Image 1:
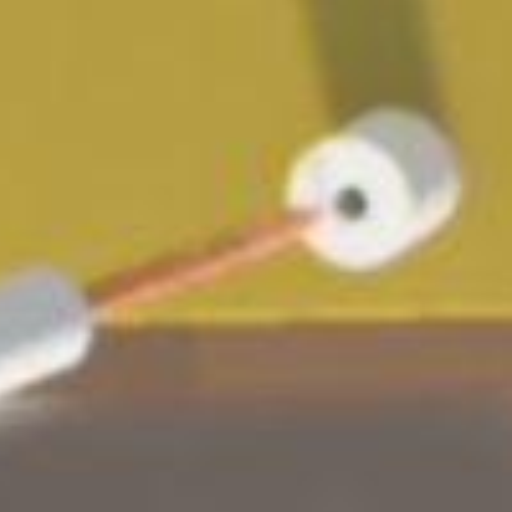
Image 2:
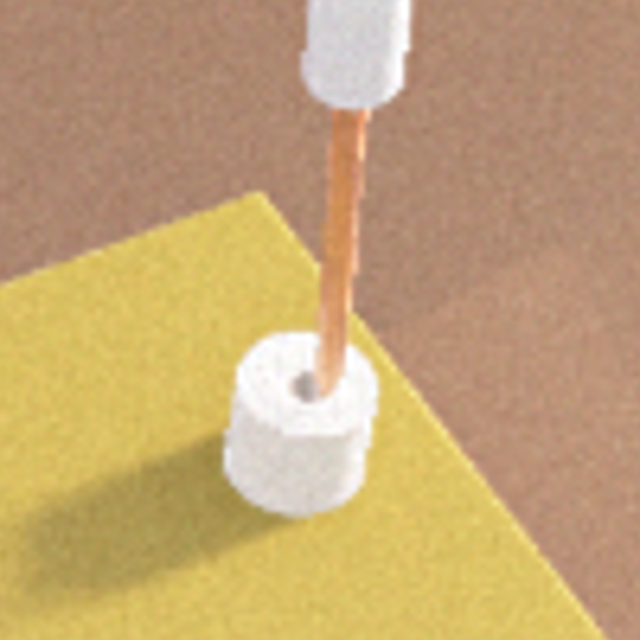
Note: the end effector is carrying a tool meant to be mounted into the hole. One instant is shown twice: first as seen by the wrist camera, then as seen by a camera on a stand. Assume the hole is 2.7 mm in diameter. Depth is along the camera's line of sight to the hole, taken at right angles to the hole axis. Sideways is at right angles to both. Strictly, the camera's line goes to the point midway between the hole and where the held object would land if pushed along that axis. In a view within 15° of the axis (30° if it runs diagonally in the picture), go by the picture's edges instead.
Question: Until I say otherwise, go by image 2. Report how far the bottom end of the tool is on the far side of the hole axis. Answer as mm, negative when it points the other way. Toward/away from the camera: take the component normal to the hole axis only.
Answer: -1.2
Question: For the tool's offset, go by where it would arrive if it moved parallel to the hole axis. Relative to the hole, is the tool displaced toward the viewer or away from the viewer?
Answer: Toward the viewer
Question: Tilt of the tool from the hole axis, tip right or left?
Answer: right
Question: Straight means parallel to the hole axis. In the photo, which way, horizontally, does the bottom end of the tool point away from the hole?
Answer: Right
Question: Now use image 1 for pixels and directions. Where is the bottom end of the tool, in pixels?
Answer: (325, 210)
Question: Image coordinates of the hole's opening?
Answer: (349, 202)
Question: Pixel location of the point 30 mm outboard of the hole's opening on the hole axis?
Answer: (134, 342)
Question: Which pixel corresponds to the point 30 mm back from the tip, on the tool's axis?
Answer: (86, 301)
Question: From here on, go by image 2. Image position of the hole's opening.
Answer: (307, 384)
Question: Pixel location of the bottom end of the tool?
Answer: (326, 399)
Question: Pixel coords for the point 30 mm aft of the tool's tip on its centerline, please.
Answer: (350, 114)
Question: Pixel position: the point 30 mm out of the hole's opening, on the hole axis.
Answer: (363, 72)
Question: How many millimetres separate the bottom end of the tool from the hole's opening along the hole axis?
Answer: 0.2 mm
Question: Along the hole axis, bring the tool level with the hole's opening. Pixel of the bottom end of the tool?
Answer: (326, 401)
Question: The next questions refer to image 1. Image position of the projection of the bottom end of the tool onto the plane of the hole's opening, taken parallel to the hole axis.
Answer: (326, 209)
